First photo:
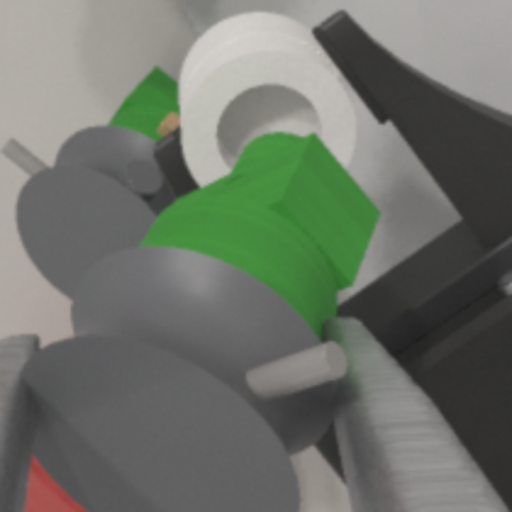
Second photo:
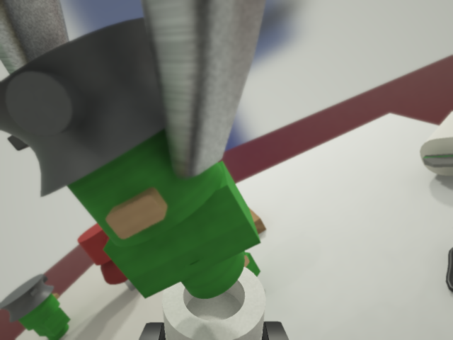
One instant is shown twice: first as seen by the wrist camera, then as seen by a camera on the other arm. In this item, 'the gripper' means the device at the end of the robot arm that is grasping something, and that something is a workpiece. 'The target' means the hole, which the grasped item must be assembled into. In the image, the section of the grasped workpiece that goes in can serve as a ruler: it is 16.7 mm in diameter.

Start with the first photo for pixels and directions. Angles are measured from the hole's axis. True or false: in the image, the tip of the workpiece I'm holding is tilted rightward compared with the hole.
True

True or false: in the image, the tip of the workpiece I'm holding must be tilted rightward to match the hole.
False

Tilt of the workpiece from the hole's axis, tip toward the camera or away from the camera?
Toward

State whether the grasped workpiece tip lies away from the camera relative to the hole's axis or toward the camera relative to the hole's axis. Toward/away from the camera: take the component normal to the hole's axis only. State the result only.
Away

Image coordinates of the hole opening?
(269, 134)

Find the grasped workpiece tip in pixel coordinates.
(291, 173)

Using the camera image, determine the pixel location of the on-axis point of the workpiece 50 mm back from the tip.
(164, 429)

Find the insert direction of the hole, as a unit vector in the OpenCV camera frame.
[-0.06, -0.22, 0.97]

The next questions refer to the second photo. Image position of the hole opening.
(214, 293)

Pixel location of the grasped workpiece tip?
(216, 271)

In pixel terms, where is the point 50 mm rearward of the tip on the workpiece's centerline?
(92, 91)

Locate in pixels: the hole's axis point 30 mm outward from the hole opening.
(214, 198)

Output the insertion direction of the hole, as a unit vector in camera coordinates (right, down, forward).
[-0.01, 0.92, 0.39]

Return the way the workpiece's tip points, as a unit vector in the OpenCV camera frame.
[0.48, 0.82, 0.33]

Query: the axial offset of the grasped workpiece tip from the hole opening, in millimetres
10.8 mm

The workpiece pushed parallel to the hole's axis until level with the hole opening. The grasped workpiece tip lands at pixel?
(216, 302)

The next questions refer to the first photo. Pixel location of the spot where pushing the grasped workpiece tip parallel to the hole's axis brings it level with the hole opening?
(283, 147)
